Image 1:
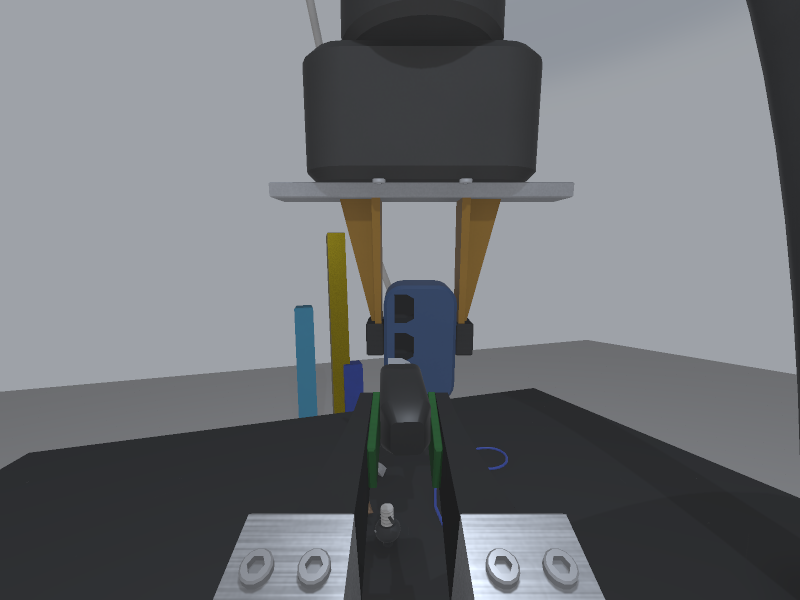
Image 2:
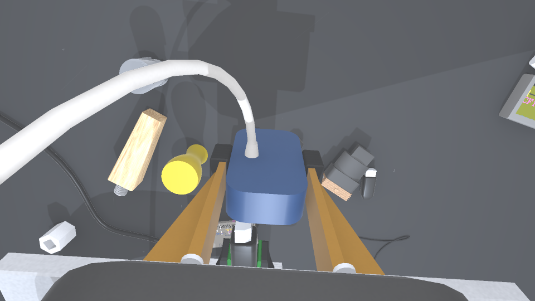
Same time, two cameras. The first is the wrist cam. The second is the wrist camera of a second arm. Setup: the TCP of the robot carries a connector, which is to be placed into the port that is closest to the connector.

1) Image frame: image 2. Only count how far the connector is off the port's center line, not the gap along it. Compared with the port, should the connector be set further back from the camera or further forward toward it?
Further forward

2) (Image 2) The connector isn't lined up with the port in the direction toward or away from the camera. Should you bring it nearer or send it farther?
Nearer

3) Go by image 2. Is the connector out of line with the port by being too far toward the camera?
No

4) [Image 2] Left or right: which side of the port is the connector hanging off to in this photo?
left

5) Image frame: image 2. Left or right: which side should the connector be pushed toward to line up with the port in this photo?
right

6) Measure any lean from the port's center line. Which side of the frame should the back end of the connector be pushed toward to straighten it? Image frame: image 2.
Left

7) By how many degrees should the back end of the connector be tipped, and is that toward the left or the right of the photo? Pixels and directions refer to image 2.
3.1°, toward the left.
